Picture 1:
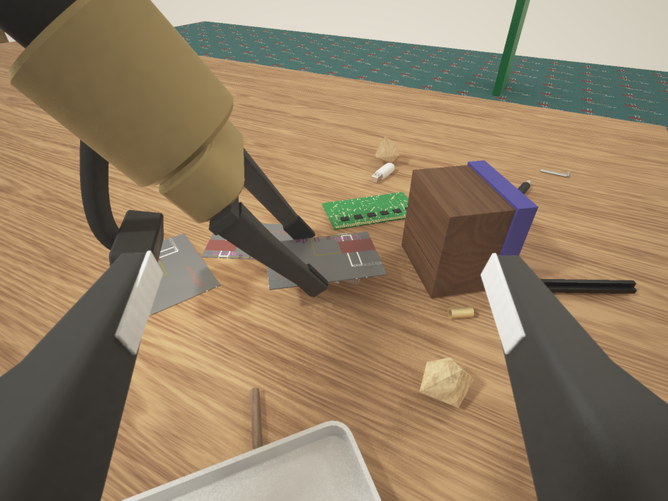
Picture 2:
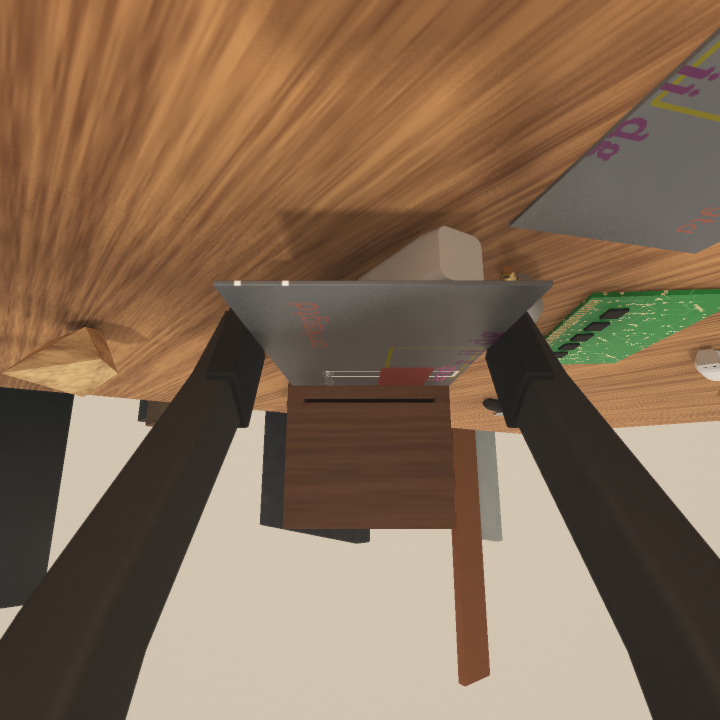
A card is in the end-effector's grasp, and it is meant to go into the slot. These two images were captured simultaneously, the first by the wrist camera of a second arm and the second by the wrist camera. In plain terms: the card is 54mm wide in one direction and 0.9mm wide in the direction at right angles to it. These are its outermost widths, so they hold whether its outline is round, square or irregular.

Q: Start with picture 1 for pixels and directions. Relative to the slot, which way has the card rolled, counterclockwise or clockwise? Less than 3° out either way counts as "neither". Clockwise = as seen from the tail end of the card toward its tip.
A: neither
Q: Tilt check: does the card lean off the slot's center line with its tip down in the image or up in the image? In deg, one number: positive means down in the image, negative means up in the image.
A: 0
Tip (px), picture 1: [376, 251]
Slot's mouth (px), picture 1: [419, 246]
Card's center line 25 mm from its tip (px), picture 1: [345, 255]
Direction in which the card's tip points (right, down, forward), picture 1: [0.98, -0.11, 0.16]
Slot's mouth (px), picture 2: [369, 399]
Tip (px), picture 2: [370, 384]
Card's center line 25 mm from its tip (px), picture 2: [372, 368]
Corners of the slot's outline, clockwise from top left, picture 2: [306, 398], [432, 398], [432, 401], [306, 401]
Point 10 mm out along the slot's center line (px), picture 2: [369, 396]
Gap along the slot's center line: 35 mm
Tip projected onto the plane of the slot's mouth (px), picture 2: [369, 400]
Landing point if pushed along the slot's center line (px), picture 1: [419, 246]
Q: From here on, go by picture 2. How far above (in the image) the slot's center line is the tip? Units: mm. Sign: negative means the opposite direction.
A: 0
